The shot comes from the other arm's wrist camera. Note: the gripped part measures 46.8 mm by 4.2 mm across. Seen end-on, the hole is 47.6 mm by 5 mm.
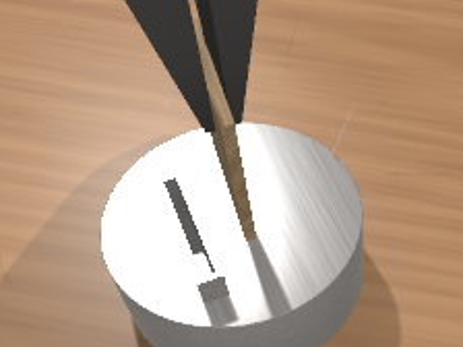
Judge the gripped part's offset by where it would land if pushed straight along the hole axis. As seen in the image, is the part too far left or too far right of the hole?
Too far right
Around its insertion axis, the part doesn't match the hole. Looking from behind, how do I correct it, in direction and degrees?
Counter-clockwise by 5°
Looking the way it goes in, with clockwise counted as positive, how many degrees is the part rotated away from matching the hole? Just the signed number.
+5
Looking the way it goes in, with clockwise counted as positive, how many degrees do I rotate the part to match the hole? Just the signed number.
-5
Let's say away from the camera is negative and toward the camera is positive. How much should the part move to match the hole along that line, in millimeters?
+5.9 mm
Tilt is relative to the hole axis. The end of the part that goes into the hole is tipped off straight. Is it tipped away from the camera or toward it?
away
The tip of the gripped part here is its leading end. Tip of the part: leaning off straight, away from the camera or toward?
Away
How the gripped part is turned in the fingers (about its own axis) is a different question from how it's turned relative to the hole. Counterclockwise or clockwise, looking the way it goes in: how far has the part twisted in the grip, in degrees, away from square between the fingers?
clockwise, 5 degrees
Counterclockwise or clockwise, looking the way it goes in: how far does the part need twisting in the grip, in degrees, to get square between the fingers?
counterclockwise, 5 degrees
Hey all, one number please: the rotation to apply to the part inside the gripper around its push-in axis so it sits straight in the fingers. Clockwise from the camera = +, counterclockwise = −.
-5°
